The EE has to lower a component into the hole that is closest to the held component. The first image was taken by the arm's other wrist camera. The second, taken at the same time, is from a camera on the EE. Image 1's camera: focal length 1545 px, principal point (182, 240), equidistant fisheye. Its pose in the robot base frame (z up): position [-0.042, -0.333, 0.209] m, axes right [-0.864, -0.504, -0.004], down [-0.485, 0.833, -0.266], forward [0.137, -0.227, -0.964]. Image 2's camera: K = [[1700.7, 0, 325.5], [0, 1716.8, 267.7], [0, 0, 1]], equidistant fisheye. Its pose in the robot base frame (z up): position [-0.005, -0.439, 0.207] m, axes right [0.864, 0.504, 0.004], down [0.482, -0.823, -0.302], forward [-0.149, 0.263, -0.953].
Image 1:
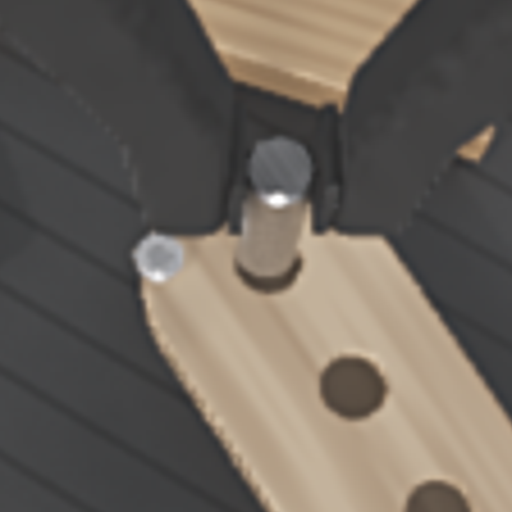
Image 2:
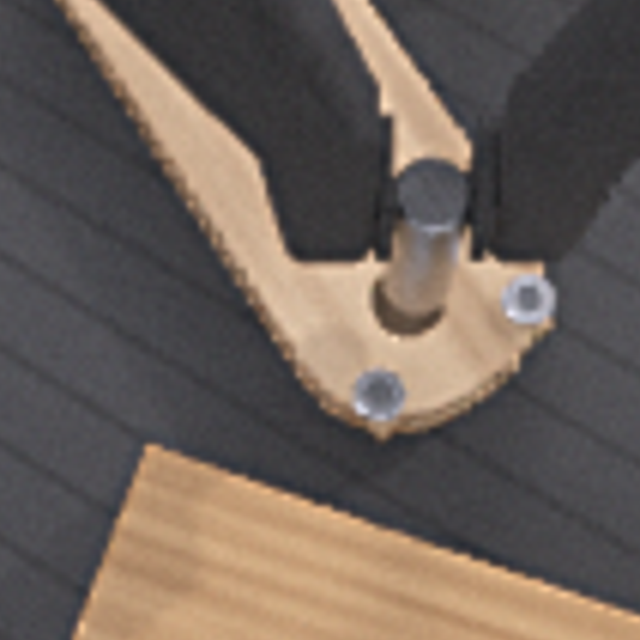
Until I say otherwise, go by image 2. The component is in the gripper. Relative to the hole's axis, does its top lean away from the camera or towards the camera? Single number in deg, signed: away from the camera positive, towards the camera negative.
-1.1

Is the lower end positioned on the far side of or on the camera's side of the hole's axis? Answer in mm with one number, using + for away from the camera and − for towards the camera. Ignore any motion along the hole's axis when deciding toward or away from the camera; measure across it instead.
0

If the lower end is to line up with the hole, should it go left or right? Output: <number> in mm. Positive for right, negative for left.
-1
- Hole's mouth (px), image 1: (268, 259)
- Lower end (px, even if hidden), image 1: (265, 248)
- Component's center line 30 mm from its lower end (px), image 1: (279, 173)
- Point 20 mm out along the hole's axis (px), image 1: (277, 218)
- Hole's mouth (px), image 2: (407, 300)
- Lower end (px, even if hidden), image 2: (417, 281)
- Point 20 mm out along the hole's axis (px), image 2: (416, 248)
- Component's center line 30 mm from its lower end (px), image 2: (432, 198)
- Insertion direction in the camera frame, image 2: [0.00, 0.30, 0.95]
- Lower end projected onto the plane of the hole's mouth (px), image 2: (414, 298)
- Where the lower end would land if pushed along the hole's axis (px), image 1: (263, 261)
